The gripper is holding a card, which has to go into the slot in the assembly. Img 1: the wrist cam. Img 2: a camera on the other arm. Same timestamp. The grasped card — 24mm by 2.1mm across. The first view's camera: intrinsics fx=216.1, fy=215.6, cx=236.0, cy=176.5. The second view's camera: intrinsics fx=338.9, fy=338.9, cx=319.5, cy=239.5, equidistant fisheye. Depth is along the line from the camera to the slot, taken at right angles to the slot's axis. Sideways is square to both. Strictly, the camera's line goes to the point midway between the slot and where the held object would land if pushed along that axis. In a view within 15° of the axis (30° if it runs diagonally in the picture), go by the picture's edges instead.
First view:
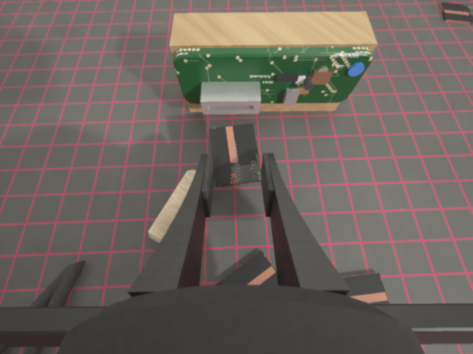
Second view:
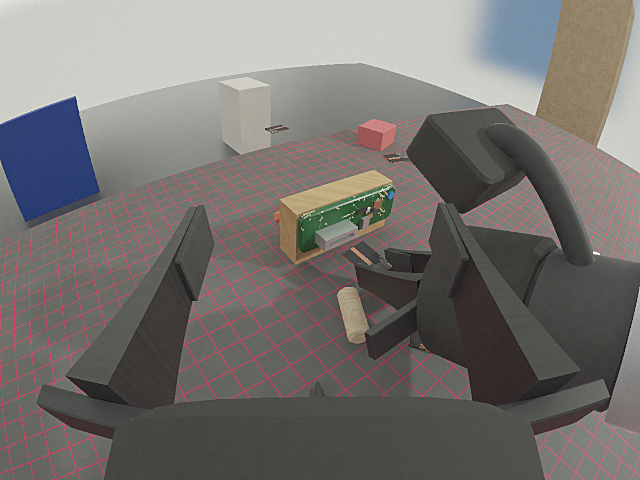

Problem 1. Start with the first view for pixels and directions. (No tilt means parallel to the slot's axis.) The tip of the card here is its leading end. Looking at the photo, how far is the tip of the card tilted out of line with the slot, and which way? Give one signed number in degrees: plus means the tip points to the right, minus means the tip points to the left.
-8°
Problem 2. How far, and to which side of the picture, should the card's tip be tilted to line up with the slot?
8° to the right
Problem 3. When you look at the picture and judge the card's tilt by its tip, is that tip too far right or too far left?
The tip is too far left.
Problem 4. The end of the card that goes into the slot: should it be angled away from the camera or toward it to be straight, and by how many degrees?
Away from the camera, 8°
